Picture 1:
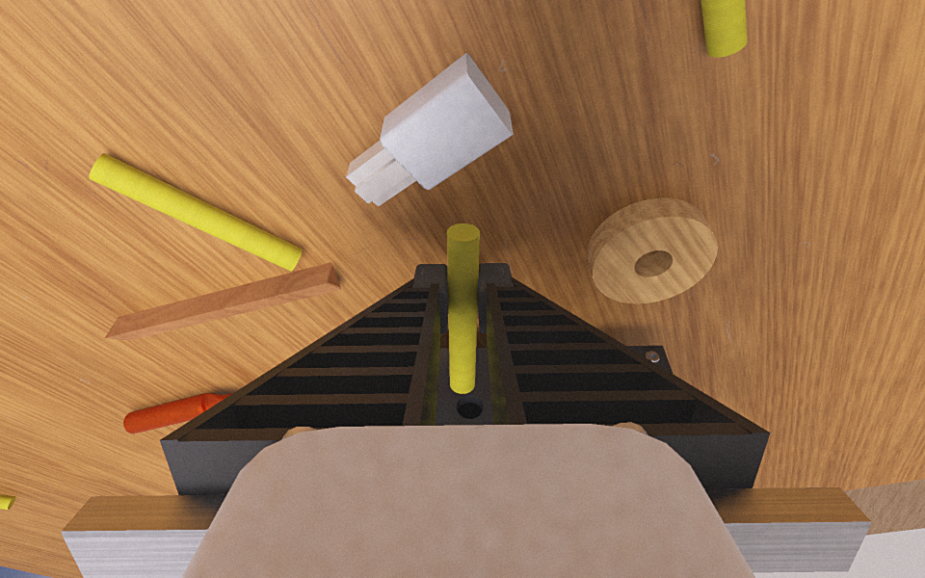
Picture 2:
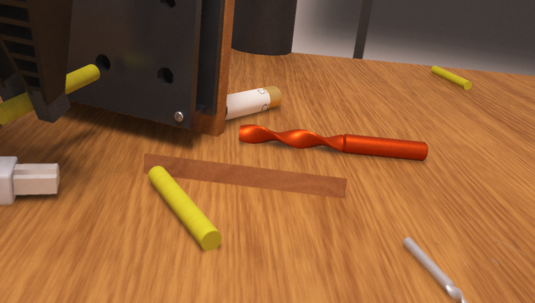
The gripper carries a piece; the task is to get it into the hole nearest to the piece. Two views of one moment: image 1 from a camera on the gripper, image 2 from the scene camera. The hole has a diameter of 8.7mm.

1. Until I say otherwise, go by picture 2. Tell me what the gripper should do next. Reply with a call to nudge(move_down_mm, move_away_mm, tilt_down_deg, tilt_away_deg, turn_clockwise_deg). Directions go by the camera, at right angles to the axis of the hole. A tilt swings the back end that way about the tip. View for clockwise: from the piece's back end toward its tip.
nudge(-2.9, 1.3, -6, -4, 0)
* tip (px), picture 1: (462, 383)
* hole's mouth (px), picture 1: (469, 406)
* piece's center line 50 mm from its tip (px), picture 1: (463, 250)
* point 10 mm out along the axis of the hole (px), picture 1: (470, 390)
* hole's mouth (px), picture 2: (102, 63)
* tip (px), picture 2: (93, 72)
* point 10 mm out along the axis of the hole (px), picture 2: (89, 66)
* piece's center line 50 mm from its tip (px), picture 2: (9, 110)
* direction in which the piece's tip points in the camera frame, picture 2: [0.38, -0.43, 0.82]
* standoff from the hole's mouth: 10.3 mm
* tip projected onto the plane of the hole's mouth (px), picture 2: (106, 68)
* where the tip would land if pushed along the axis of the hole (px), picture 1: (462, 400)
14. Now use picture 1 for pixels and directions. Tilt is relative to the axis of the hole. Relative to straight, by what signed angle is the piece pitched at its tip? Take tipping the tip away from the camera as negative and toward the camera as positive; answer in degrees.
+7°
